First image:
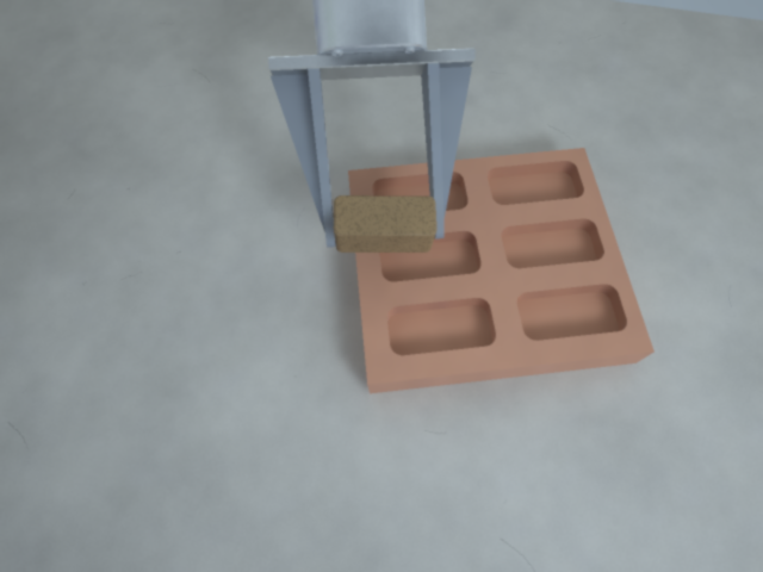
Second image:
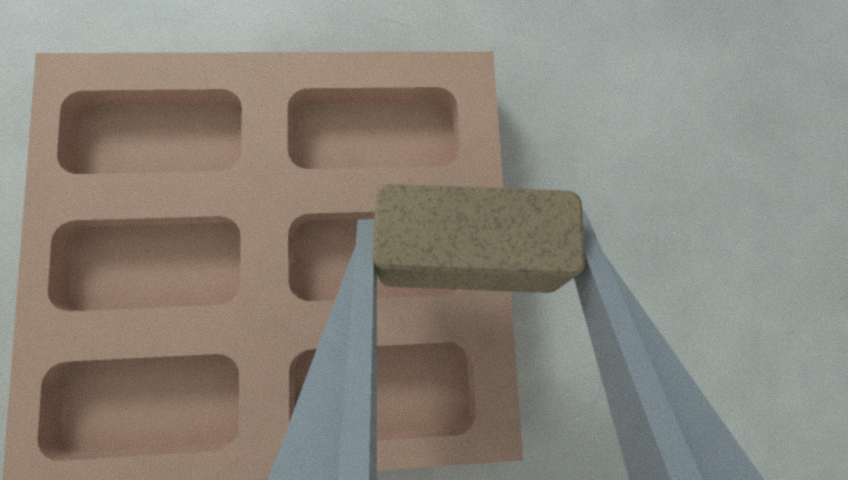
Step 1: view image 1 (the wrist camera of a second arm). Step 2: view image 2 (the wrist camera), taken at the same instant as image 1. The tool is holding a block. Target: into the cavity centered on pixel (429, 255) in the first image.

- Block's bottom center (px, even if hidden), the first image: (383, 234)
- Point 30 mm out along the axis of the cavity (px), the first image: (433, 229)
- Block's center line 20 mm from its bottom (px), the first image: (385, 218)
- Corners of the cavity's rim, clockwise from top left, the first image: (378, 239), (474, 229), (483, 272), (383, 283)
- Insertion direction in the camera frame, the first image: [0.01, 0.42, 0.91]
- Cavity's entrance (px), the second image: (378, 254)
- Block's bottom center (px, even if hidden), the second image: (469, 252)
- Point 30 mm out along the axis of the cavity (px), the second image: (377, 238)
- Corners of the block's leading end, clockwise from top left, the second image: (385, 216), (554, 223), (556, 290), (381, 284)
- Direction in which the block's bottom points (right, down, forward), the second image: [-0.02, 0.28, 0.96]
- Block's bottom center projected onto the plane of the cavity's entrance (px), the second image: (458, 262)
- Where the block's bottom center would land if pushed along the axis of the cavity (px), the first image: (384, 254)

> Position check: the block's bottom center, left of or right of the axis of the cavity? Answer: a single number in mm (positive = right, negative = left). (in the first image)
-26.2

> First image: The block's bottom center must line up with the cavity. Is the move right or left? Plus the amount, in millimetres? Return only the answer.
Right, 26.2 mm

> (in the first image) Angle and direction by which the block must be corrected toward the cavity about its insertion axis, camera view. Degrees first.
5° counterclockwise

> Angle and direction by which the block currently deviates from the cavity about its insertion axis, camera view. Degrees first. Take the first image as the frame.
5° clockwise

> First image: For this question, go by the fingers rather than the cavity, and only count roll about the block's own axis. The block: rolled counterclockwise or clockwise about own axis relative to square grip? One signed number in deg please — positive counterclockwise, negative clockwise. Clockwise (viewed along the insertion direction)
-5

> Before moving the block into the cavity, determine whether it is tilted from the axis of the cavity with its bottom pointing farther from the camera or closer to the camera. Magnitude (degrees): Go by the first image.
Farther, 6 deg

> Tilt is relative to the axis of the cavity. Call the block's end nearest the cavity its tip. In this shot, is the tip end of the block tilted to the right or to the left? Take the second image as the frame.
It's tilted to the right.

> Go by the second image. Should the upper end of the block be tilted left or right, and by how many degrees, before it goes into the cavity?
Right, 3 degrees
